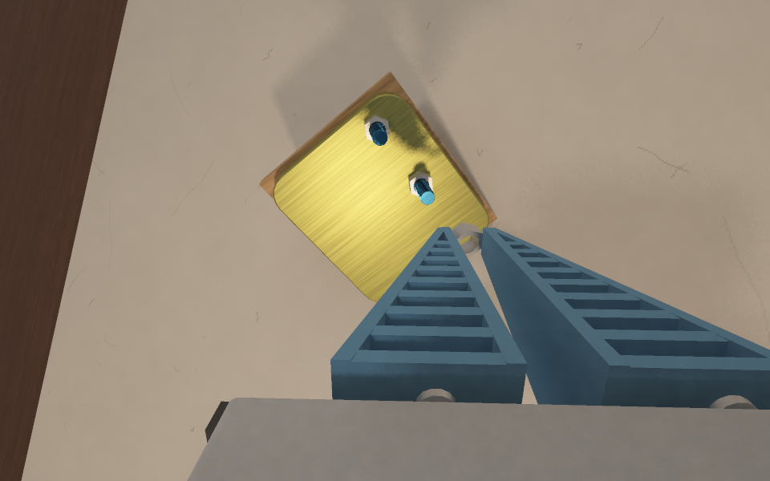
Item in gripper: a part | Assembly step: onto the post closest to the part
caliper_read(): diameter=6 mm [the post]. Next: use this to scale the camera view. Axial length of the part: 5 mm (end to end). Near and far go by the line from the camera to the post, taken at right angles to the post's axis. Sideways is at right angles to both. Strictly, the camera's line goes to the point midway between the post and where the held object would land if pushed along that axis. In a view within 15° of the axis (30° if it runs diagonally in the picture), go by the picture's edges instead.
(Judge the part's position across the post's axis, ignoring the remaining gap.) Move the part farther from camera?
No
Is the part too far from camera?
Yes
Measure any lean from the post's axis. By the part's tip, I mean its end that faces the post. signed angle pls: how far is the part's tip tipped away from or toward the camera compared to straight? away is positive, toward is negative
-14.5°
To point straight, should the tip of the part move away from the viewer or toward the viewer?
away
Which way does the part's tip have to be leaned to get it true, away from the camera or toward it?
Away
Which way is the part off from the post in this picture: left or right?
right
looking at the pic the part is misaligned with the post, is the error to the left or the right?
to the right
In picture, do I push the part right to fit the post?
No
